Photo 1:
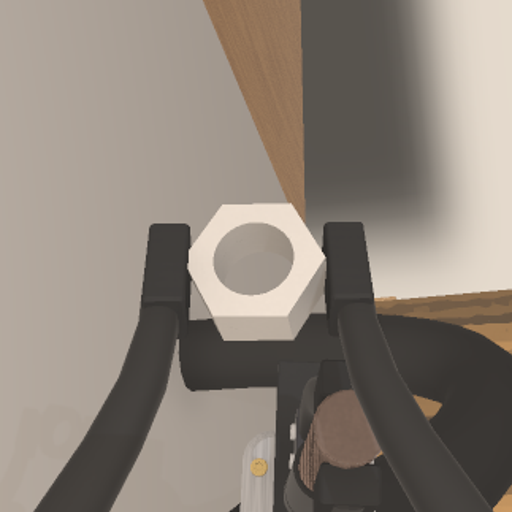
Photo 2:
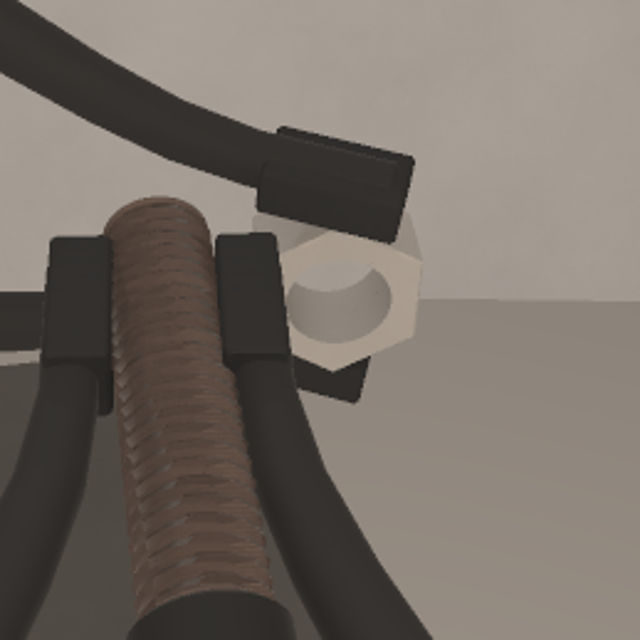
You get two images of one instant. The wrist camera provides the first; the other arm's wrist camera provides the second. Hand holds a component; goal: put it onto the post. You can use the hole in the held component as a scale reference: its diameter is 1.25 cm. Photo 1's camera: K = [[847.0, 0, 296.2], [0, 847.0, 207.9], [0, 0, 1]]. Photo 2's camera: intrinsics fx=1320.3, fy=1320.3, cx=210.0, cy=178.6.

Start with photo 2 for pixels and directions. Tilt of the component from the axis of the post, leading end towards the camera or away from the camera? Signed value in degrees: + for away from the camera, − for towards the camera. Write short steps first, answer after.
Leading end at (338, 302)
10 mm back along its center line: (329, 252)
If it were straight, that would be at (322, 244)
The difference has a component of 8.5 px away from the camera
At about 5.65 px/mm, that's 8.5 / 5.65 = 1.5 mm
Its back end leans asin(1.5 / 10) = 9° that way, so its leading end points towards the camera
Answer: -9
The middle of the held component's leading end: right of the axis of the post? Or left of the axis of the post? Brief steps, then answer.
Leading end at (338, 302), post at (155, 234)
Gap along the axis ≈ 1.8 mm
Pushed straight on, it lands at (341, 313)
Its miss has a component of 166.0 px right
Scale that way ≈ 8.86 px/mm
Offset = 166.0 / 8.86 = 18.7 mm
Answer: right
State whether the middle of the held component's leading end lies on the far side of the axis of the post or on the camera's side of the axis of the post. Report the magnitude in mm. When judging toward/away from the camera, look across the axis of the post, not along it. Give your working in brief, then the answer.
Leading end at (338, 302), post at (155, 234)
Gap along the axis ≈ 1.8 mm
Pushed straight on, it lands at (341, 313)
Its miss has a component of 115.3 px away from the camera
Scale that way ≈ 6.17 px/mm
Offset = 115.3 / 6.17 = 18.7 mm
Answer: far side, 18.7 mm
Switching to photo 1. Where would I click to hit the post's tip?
(351, 425)
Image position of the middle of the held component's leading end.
(261, 285)
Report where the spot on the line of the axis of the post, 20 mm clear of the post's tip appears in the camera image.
(367, 399)
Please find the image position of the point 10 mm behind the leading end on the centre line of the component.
(253, 258)
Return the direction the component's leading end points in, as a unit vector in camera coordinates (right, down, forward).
[0.09, 0.50, 0.86]
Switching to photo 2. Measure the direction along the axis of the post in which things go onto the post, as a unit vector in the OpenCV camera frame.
[0.12, 0.65, -0.75]
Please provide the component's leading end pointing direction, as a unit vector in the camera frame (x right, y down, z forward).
[0.03, 0.55, -0.84]
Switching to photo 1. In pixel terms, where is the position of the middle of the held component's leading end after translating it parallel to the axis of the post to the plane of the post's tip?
(261, 289)
